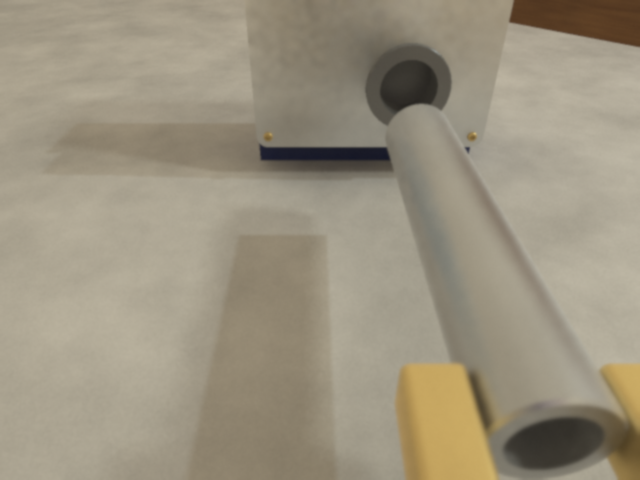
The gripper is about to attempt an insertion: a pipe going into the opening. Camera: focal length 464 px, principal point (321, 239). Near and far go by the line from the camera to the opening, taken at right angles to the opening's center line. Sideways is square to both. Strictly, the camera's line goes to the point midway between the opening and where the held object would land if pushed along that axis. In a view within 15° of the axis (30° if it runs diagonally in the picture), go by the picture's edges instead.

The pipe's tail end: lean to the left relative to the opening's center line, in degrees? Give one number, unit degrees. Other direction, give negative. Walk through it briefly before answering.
Tip at (417, 135)
50 mm back along its center line: (450, 210)
If it were straight, that would be at (447, 210)
The difference has a component of 2.5 px to the right
At about 3.78 px/mm, that's 2.5 / 3.78 = 0.7 mm
Its tail end leans asin(0.7 / 50) = 1° that way, so its tip points to the left
So: -1
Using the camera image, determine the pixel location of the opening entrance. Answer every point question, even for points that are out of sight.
(408, 89)
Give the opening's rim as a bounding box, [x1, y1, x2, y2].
[380, 60, 437, 116]
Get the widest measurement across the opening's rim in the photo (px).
61 px
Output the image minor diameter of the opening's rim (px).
54 px
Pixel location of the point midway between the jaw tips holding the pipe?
(524, 384)
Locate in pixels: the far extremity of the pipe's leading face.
(428, 160)
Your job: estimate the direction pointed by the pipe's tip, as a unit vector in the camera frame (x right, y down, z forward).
[-0.01, -0.59, 0.80]
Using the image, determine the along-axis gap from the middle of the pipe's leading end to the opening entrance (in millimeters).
45.0 mm
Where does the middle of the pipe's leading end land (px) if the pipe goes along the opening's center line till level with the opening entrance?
(400, 92)
